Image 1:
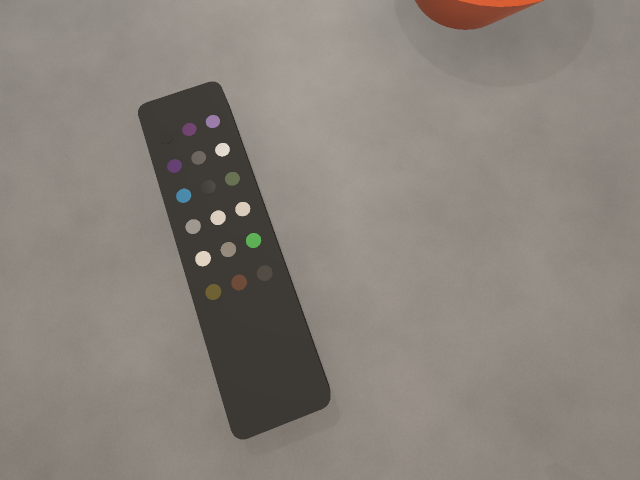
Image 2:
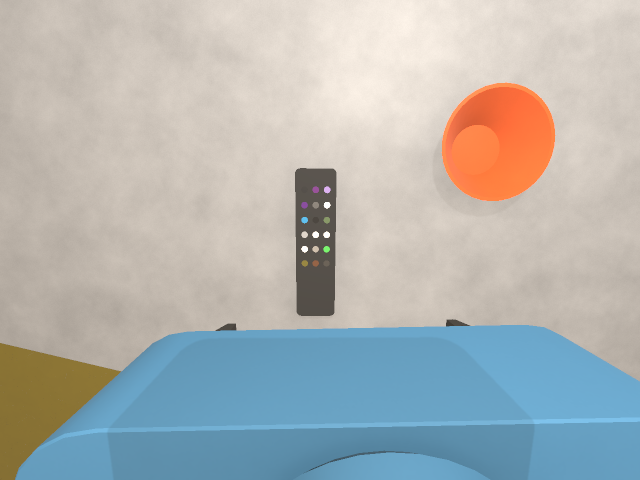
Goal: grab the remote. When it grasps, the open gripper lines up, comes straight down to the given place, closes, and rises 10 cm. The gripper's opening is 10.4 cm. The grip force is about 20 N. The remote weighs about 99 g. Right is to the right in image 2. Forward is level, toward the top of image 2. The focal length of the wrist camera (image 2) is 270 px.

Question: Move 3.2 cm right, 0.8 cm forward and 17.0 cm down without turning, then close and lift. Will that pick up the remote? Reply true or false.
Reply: false

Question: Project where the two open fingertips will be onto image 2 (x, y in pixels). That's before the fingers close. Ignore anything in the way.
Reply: [310, 246] and [403, 244]

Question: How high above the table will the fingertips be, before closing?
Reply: 1.3 cm

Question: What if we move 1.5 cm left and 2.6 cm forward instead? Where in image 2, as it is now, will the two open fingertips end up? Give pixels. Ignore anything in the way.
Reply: [202, 279] and [419, 275]

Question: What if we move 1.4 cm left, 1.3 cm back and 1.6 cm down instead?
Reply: [221, 336] and [406, 333]
